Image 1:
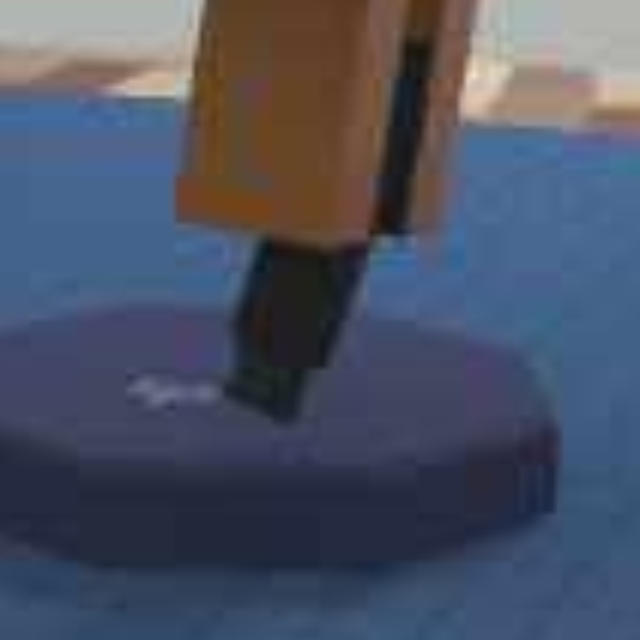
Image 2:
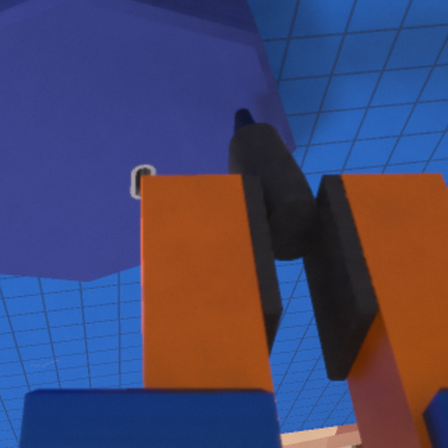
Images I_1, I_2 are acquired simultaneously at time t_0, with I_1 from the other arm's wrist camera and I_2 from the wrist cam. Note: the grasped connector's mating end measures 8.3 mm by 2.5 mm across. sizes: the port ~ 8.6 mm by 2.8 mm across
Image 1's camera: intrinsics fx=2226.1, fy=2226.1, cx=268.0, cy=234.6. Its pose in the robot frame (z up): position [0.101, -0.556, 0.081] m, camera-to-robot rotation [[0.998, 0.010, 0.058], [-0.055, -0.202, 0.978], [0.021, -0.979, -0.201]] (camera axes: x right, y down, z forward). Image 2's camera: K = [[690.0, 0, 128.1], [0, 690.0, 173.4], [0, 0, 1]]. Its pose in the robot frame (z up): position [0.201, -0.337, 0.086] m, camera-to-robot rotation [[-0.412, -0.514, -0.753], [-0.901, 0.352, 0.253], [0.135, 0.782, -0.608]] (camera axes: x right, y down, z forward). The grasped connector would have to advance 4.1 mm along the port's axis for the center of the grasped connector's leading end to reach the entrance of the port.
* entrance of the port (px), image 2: [142, 182]

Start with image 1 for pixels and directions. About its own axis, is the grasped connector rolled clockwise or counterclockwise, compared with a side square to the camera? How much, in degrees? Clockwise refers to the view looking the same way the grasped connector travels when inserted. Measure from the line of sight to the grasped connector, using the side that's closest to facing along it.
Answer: Unclear from this view: probably between 30 degrees clockwise and 6 degrees counterclockwise. A closer look or another angle would help.
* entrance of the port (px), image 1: [172, 392]
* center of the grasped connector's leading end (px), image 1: [257, 407]
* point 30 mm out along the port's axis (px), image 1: [176, 135]
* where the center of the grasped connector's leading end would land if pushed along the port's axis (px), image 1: [256, 444]
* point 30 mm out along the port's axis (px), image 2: [171, 335]
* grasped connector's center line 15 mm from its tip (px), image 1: [302, 281]

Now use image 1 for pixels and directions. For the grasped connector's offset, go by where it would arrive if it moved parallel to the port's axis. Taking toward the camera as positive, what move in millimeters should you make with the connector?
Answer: -20.2 mm

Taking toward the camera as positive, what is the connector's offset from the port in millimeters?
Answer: 20.2 mm

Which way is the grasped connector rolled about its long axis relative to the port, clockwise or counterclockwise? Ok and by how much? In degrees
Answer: counterclockwise, 1 degree
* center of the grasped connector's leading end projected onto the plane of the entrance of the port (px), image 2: [235, 111]
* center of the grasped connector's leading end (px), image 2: [241, 130]

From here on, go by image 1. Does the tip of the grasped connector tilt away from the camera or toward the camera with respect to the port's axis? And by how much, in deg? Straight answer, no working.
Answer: away, 7 degrees
